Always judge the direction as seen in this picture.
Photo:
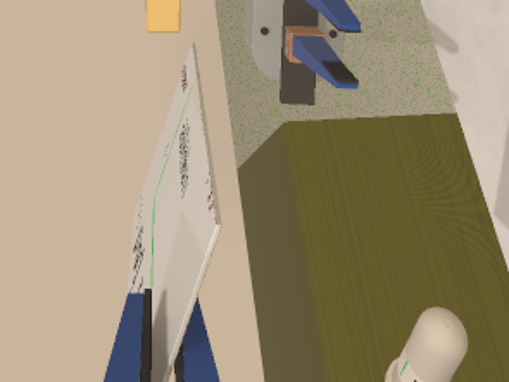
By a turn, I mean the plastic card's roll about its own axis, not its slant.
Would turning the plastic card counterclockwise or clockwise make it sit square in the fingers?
Counterclockwise
